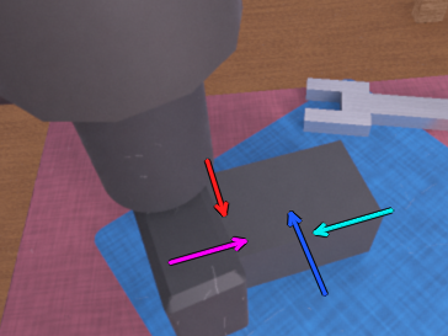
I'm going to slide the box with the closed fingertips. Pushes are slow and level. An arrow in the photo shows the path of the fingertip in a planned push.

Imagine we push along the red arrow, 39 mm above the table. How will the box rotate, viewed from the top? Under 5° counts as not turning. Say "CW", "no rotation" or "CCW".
CCW
